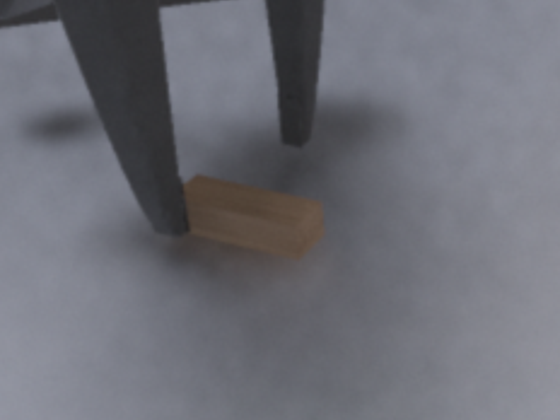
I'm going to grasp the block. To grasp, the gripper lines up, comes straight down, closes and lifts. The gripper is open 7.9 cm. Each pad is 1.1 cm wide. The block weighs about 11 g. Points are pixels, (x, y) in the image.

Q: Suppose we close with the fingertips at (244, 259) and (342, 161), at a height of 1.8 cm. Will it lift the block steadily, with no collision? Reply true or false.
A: false
